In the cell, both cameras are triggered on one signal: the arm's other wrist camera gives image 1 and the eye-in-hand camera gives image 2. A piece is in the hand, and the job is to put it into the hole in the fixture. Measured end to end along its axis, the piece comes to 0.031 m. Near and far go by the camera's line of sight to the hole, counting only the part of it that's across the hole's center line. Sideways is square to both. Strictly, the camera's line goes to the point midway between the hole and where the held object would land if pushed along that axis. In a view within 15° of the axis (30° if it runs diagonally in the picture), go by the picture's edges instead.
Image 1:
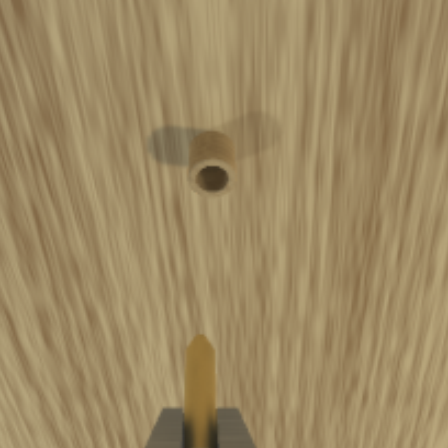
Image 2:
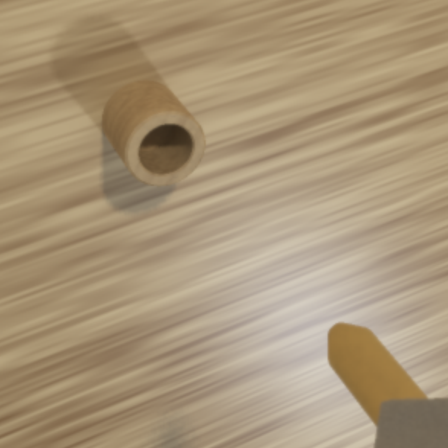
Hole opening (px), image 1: (212,179)
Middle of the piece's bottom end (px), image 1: (200,338)
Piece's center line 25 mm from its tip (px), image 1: (200,431)
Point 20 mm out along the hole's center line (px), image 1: (213,226)
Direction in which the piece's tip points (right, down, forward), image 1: [0.00, -0.70, 0.71]
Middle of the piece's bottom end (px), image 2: (338,332)
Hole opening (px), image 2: (166,150)
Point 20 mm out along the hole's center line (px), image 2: (208,205)
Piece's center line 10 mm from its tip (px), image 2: (373,376)
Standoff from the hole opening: 53 mm
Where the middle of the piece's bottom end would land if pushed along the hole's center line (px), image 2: (199,159)
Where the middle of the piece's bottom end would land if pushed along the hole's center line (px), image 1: (200,194)

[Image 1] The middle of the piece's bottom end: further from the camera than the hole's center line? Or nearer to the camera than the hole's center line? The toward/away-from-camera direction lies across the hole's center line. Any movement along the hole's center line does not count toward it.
Further

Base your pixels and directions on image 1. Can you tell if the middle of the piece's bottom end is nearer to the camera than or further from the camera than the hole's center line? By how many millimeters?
Further, 5 mm

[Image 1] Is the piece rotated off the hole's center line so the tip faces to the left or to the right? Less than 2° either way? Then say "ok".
ok

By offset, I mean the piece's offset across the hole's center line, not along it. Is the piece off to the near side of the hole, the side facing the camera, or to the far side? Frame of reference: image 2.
far

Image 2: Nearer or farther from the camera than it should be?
farther

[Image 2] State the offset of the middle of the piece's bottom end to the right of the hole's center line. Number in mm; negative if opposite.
3

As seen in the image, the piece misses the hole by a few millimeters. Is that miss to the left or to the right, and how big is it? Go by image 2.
To the right, 3 mm
